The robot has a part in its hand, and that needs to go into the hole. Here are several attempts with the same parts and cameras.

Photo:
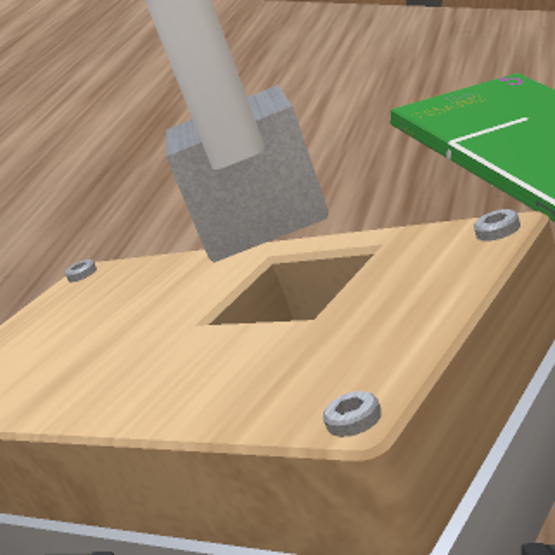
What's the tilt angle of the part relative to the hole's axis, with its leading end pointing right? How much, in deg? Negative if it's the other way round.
0
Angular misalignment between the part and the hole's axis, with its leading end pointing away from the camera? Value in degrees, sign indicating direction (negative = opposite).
0
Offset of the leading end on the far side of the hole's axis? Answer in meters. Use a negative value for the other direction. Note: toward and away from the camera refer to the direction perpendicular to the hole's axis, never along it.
0.000

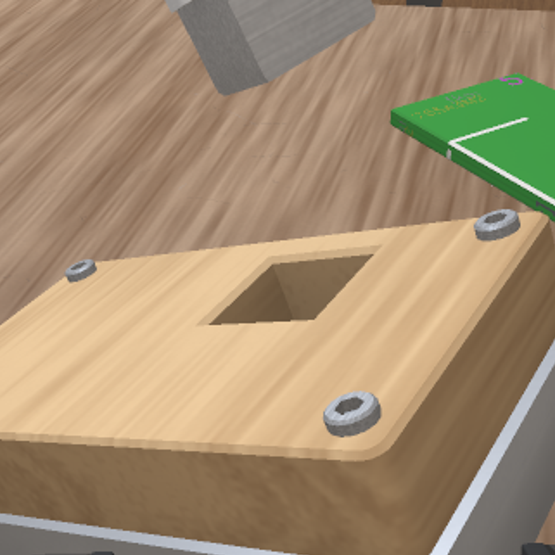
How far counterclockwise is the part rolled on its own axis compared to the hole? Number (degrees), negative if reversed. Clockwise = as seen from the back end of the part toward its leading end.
-30
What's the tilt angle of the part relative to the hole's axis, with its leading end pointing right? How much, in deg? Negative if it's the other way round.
7
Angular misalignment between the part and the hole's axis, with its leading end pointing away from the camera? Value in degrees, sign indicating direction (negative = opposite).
-5
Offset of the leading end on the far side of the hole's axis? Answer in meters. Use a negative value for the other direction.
0.000

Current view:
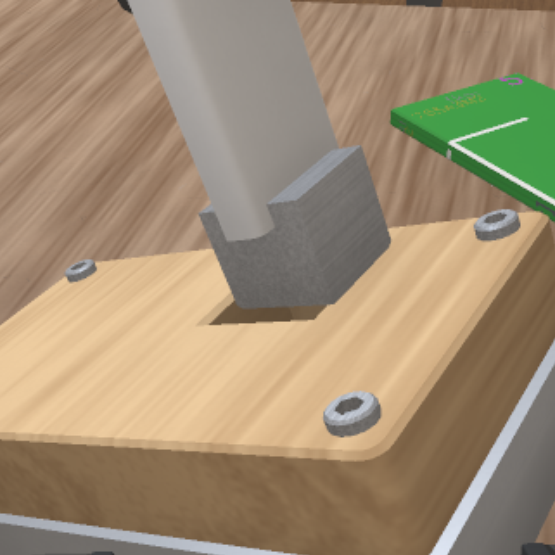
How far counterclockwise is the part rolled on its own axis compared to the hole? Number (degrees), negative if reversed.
-2
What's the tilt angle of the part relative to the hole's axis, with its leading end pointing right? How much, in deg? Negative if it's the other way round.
0
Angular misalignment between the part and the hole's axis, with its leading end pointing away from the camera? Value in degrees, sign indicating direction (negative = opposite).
0
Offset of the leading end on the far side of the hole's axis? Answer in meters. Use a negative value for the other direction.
-0.002

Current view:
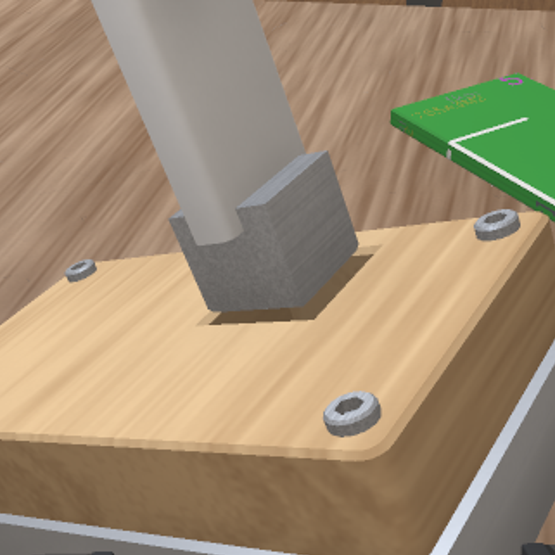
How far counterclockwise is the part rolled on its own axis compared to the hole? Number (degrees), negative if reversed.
0
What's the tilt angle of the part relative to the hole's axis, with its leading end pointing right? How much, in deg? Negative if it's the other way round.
0
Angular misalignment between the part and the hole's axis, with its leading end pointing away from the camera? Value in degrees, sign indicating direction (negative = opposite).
0
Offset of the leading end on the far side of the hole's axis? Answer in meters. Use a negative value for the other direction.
0.000

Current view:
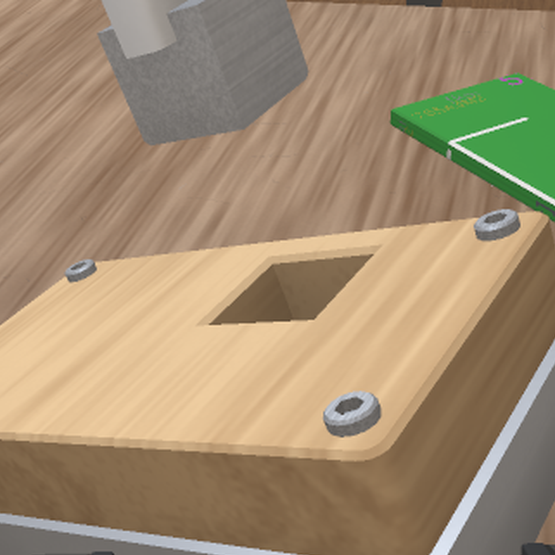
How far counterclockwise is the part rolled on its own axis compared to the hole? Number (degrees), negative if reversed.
-1
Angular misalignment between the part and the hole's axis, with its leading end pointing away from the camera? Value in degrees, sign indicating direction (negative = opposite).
3
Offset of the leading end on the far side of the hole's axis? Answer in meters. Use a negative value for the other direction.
0.002

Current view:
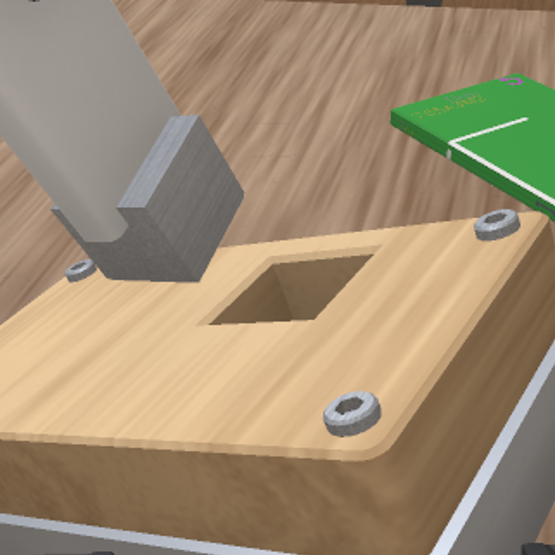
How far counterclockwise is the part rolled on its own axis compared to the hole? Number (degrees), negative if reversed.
0
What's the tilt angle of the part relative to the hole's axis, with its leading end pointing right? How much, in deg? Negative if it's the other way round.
9
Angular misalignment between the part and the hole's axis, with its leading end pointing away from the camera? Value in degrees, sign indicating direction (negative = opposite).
20
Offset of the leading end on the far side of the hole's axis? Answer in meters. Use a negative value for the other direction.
0.007
